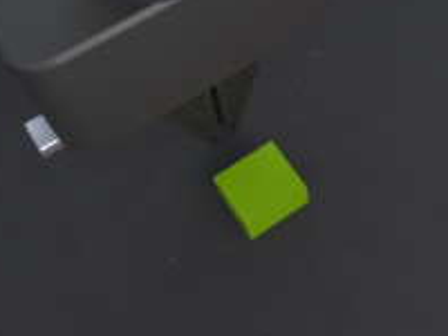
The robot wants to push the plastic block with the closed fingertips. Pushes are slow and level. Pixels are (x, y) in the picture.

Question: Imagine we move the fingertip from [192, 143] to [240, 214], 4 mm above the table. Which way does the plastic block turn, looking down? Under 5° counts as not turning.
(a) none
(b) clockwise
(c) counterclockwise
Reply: c

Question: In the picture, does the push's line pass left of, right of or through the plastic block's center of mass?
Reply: Left of it

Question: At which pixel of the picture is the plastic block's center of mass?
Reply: [261, 189]
